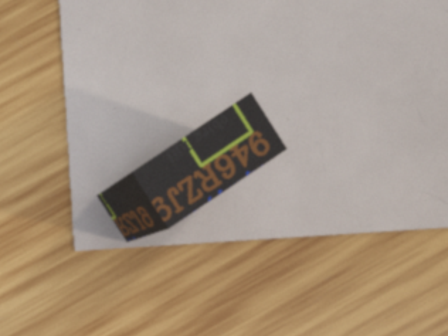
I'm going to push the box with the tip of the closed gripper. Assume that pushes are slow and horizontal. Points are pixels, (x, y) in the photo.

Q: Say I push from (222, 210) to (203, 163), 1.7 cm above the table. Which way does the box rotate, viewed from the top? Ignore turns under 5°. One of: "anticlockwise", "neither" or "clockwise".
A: anticlockwise
